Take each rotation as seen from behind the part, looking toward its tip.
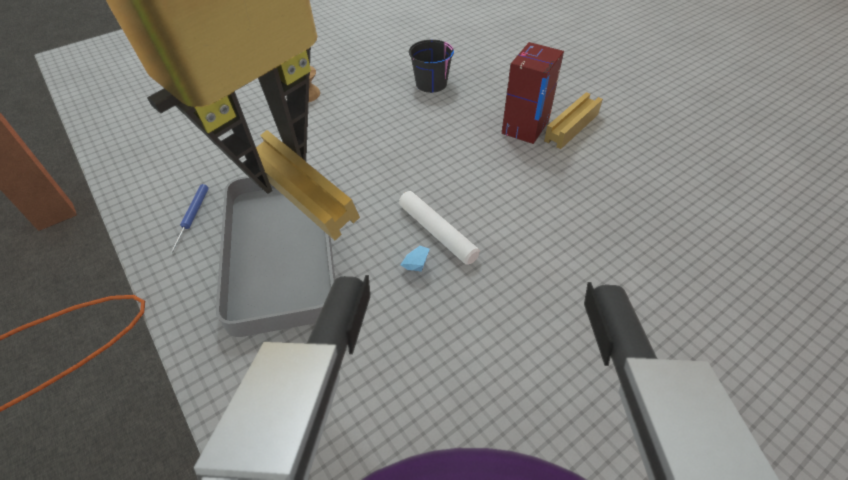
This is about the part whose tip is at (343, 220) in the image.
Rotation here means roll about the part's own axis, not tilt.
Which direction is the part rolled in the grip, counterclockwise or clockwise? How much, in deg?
9 degrees clockwise
